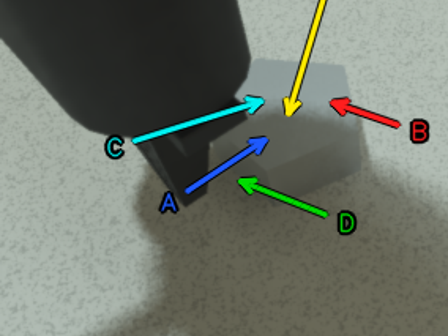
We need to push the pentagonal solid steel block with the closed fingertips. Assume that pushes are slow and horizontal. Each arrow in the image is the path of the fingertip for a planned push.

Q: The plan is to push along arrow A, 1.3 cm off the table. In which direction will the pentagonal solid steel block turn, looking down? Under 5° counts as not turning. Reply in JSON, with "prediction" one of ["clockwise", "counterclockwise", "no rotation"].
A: {"prediction": "no rotation"}

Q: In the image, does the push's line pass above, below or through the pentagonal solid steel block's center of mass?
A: Through it

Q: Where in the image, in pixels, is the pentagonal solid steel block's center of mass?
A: [290, 126]

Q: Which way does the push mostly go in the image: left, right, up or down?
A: right

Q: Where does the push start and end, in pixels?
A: From [187, 190] to [264, 140]
